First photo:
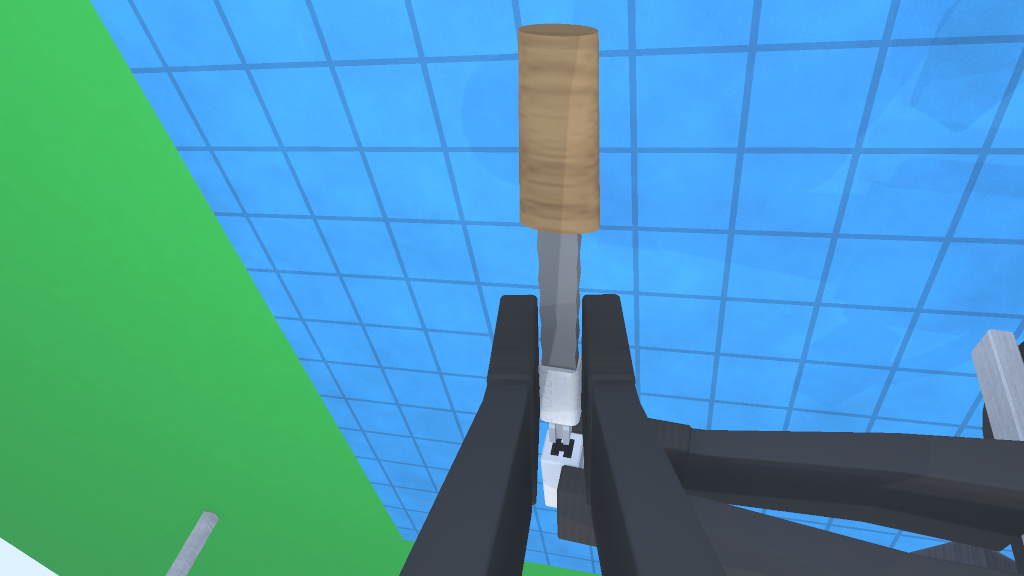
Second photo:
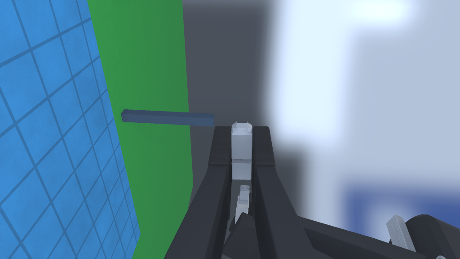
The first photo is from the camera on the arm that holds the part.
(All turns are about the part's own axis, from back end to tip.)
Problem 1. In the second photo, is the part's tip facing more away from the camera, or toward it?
Toward
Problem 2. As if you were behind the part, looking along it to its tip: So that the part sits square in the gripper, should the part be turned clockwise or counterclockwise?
Counterclockwise
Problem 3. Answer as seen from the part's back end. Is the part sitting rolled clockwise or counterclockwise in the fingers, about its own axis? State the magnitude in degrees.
Clockwise, 11°
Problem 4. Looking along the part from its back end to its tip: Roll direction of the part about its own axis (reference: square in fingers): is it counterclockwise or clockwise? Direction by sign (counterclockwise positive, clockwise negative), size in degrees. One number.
-11
